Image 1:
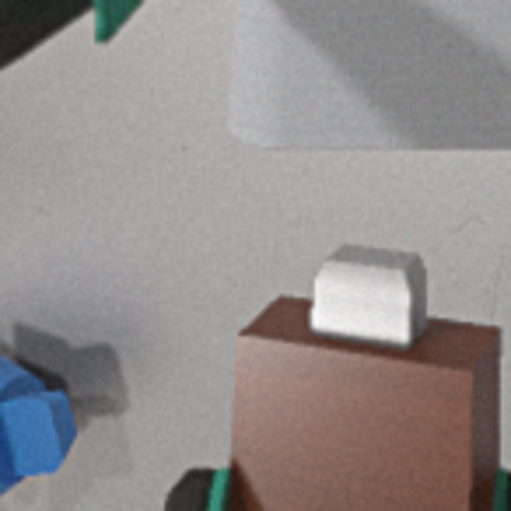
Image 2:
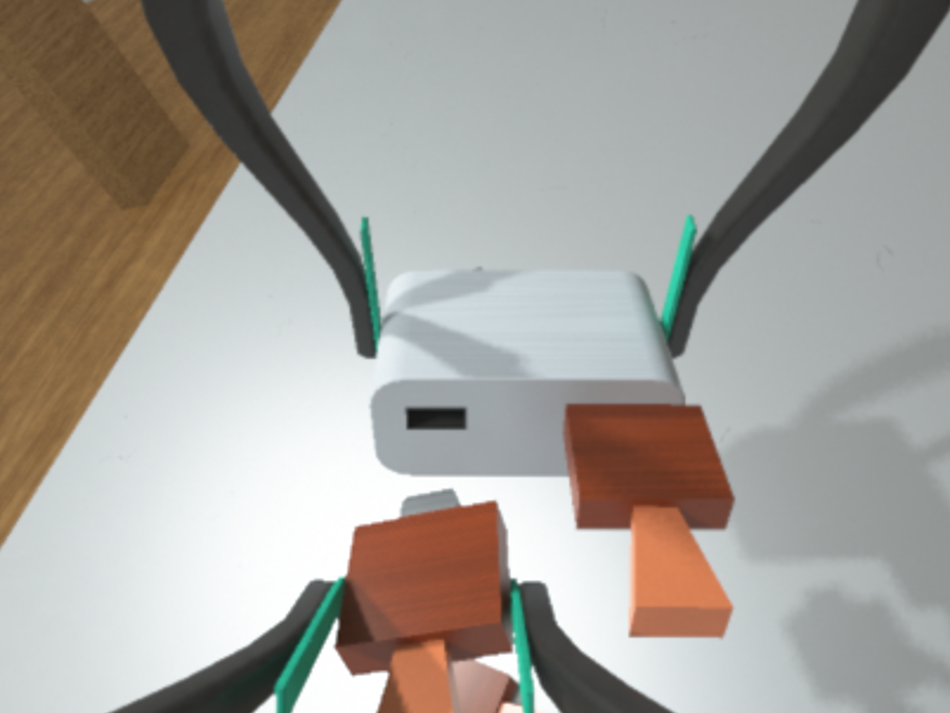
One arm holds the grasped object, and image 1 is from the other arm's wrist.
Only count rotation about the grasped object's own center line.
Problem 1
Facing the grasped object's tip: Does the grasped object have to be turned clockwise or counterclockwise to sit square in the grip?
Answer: Counterclockwise
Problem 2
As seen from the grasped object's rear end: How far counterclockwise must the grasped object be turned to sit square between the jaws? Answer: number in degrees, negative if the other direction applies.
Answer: -15
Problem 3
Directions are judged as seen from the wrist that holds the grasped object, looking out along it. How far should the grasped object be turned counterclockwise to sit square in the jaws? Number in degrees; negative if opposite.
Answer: -15
